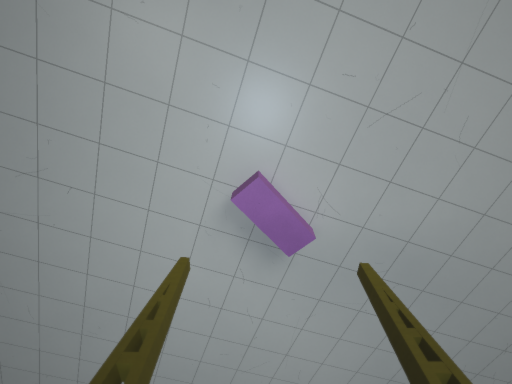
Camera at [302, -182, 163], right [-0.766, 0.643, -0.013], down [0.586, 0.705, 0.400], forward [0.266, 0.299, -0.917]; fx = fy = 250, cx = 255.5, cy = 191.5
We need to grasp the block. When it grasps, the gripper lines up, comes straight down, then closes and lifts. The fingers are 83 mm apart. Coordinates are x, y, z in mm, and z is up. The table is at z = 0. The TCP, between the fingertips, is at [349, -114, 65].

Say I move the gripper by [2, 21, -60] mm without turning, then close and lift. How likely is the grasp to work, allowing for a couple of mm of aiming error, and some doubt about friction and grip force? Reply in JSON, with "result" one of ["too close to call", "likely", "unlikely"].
{"result": "likely"}

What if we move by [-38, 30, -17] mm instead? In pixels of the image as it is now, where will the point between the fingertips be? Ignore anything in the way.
[360, 244]

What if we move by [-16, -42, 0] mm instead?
[241, 185]

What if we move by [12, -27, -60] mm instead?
[232, 192]

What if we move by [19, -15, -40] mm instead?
[233, 224]
